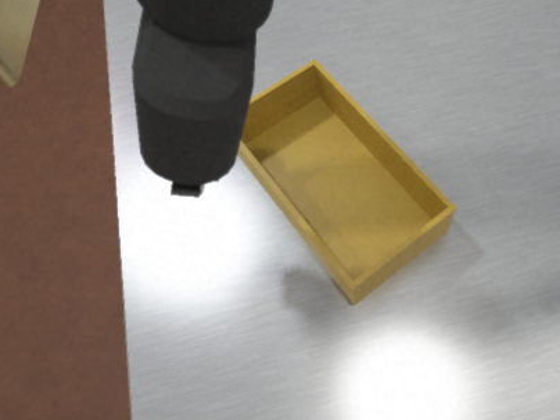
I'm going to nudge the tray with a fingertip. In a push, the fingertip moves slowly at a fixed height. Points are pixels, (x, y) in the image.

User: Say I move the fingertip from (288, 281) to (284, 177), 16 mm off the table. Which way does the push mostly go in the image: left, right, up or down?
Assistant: up

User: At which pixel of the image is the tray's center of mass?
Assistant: (334, 179)

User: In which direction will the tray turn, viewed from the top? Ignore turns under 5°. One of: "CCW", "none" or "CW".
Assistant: CW
